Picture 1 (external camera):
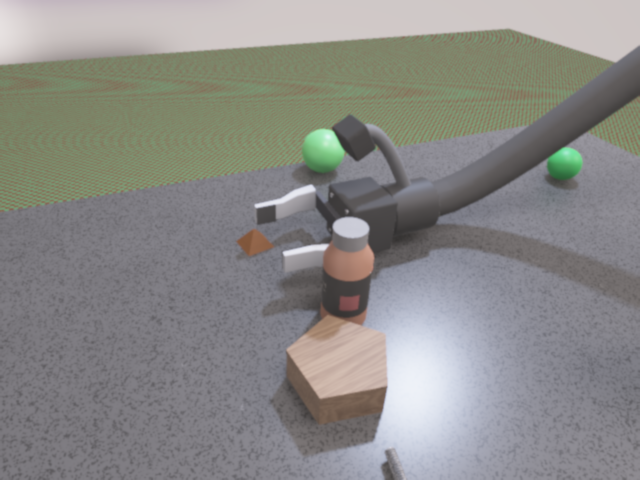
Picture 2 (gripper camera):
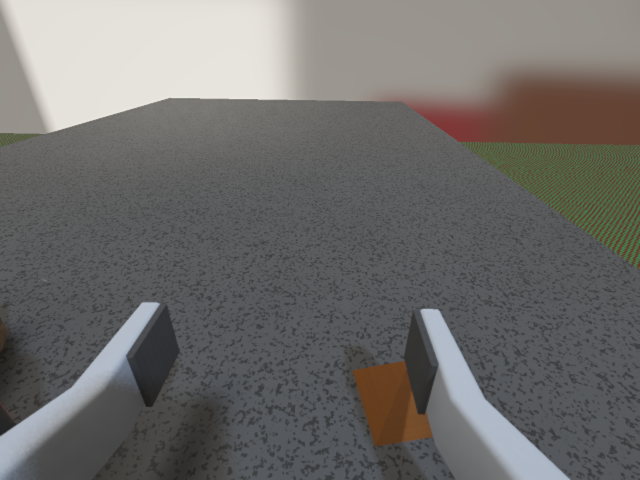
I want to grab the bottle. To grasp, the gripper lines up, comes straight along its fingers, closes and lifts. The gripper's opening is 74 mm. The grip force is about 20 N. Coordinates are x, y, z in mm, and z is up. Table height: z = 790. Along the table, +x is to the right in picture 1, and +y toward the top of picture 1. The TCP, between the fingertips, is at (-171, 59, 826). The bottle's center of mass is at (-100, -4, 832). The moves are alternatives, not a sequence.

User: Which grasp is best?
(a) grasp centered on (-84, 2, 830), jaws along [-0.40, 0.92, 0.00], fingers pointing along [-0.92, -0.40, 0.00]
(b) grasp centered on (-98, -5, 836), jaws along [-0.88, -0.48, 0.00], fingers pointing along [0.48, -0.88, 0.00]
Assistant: (b)

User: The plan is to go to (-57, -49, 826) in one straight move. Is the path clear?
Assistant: No.

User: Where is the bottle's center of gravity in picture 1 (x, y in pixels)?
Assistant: (346, 277)

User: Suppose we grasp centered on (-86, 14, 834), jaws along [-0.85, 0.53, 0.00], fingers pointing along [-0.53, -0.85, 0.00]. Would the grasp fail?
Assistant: Yes.

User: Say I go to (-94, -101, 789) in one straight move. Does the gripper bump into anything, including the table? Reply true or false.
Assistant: true

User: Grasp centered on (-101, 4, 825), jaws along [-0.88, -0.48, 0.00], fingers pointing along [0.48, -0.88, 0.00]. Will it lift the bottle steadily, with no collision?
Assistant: No

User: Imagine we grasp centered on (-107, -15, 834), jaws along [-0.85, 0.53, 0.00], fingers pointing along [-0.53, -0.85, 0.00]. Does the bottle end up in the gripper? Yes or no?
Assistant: Yes

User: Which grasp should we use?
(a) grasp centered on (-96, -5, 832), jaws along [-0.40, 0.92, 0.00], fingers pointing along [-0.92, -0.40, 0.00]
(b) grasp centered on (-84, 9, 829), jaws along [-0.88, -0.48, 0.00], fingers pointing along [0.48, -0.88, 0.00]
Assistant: (a)
